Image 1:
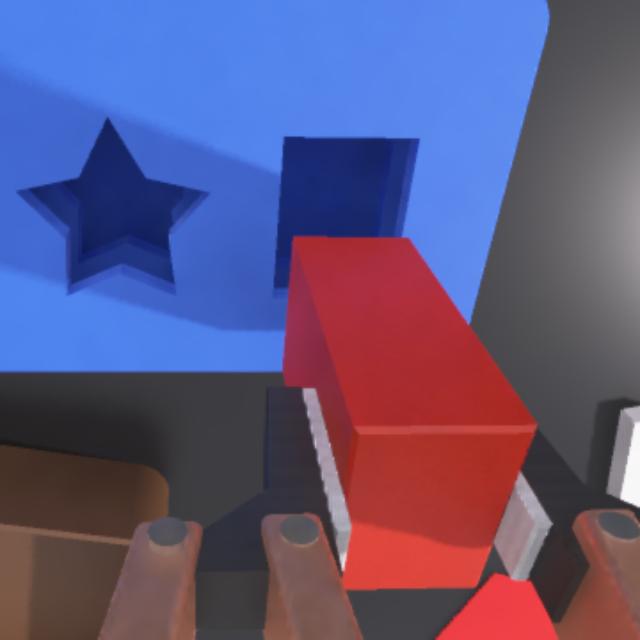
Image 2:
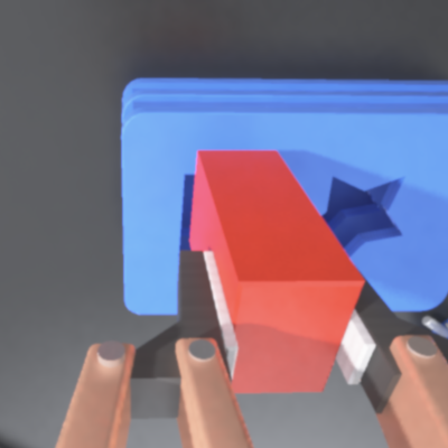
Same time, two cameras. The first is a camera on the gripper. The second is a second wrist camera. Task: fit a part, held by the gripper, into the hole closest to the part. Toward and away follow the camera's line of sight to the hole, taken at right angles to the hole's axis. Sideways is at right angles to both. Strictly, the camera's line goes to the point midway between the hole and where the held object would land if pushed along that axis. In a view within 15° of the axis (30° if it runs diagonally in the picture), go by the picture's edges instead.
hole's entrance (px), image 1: [341, 224]
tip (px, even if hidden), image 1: [340, 305]
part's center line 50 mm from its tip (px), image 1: [400, 461]
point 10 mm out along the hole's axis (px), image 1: [350, 242]
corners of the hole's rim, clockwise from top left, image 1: [283, 136], [420, 138], [390, 299], [272, 299]
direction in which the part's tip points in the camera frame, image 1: [-0.04, -0.59, 0.80]
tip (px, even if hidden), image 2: [230, 197]
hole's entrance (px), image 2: [220, 221]
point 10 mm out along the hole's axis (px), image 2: [225, 237]
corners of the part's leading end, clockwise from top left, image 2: [199, 151], [273, 151], [257, 237], [191, 237]
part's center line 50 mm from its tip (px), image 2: [271, 305]
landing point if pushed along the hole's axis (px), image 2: [224, 183]
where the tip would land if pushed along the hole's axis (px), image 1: [333, 286]
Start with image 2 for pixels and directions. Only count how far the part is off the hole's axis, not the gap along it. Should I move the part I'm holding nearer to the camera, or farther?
I should move it farther.
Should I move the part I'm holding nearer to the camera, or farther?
I should move it farther.
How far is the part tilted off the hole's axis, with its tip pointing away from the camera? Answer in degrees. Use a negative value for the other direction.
1
